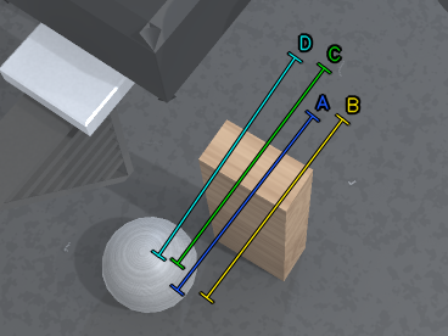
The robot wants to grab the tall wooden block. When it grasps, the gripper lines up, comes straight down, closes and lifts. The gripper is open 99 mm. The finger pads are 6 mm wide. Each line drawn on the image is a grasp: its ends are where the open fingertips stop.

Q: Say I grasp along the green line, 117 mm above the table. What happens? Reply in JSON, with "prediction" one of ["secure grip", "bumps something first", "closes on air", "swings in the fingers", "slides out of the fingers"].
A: {"prediction": "closes on air"}
